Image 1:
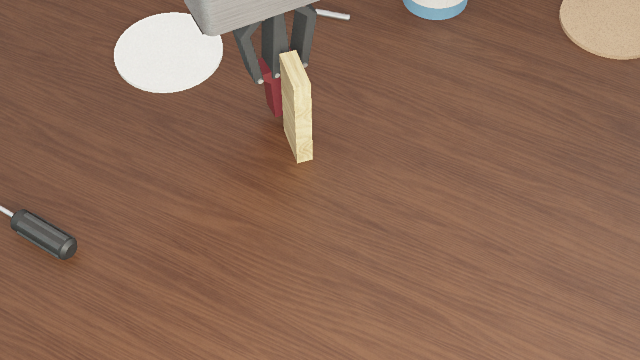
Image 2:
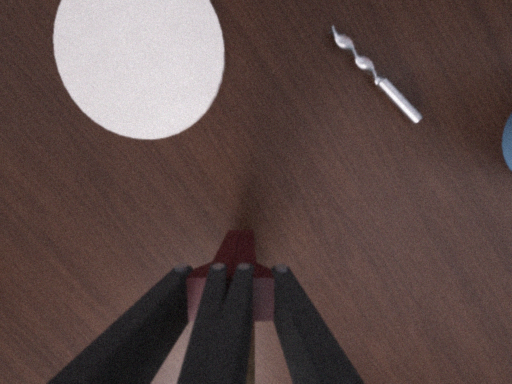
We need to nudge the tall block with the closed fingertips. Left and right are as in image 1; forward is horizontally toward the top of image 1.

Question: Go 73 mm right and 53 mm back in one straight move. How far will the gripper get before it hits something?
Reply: About 6 mm
